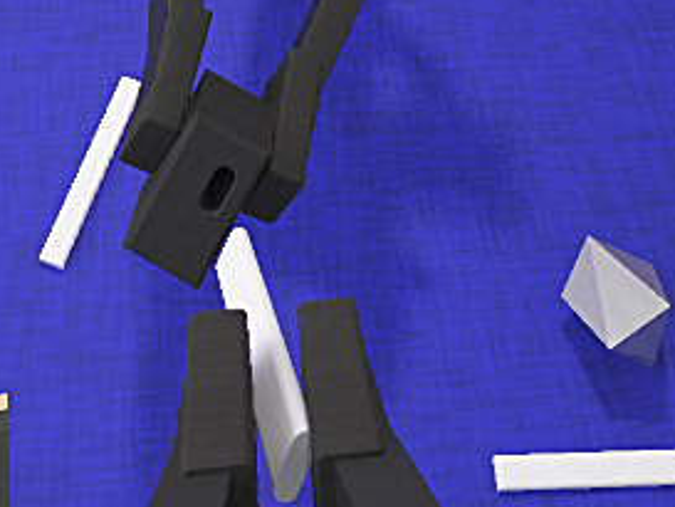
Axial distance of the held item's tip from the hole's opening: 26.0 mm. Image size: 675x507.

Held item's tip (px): [232, 251]
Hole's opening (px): [217, 190]
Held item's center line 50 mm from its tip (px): [273, 390]
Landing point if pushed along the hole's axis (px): [239, 192]
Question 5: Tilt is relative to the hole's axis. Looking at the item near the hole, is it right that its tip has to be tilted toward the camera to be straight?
Yes
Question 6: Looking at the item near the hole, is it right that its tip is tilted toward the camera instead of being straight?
No
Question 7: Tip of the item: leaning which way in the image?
Left
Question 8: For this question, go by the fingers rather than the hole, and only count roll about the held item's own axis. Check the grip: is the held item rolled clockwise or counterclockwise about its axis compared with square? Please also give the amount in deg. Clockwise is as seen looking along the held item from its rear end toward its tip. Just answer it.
Clockwise, 32 deg
